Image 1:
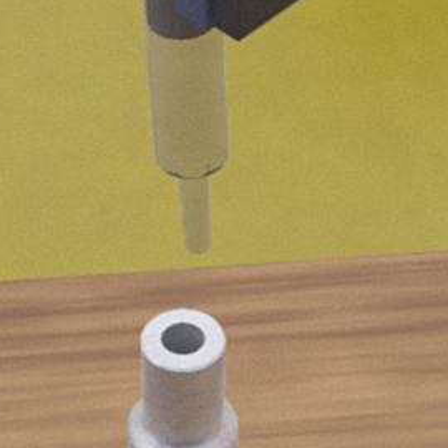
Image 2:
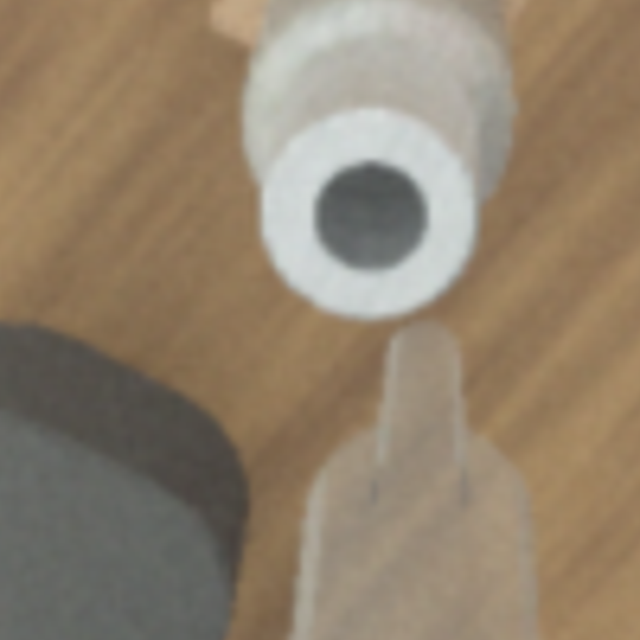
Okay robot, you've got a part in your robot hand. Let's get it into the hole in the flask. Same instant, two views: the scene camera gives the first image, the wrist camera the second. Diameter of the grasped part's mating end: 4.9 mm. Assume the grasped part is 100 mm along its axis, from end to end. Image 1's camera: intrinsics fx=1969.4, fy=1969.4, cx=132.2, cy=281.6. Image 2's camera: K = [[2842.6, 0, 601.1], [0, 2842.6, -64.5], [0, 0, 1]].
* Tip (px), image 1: (197, 245)
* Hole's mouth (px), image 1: (183, 338)
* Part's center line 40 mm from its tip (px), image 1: (184, 50)
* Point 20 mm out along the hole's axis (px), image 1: (183, 252)
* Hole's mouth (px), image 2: (370, 216)
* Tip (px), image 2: (424, 353)
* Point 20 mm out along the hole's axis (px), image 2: (362, 322)
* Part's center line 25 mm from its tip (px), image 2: (418, 571)
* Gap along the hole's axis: 24.2 mm
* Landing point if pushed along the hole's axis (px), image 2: (426, 222)
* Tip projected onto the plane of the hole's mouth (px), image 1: (196, 350)

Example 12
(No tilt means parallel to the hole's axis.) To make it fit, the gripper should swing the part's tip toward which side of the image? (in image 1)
Left

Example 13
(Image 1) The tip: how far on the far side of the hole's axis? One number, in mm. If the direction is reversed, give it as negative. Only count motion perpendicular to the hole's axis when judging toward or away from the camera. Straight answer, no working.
-2.7

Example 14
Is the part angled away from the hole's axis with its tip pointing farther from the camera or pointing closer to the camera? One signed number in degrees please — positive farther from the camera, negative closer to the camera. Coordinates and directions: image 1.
3

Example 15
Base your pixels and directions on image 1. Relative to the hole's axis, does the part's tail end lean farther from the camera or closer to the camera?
Closer
